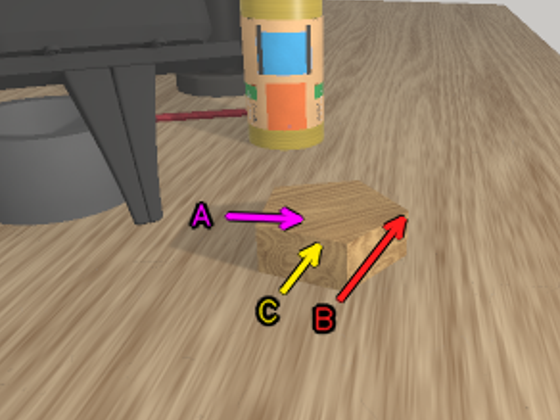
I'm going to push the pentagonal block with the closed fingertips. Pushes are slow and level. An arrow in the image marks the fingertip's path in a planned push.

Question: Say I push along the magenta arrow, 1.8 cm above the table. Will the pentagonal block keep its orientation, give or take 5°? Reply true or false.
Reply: true
